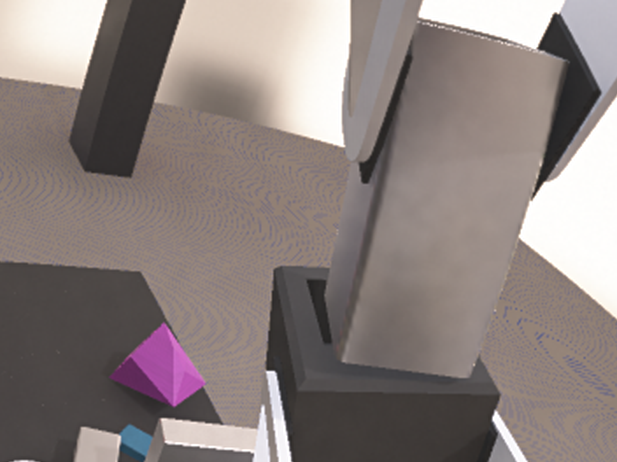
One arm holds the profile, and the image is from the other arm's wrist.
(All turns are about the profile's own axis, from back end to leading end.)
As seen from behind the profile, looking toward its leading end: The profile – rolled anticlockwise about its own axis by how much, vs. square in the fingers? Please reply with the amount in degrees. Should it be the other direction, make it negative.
-4

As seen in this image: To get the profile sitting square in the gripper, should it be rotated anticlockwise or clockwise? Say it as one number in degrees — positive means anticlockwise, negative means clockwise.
4

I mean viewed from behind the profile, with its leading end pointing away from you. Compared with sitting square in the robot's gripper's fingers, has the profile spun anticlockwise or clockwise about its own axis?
Clockwise
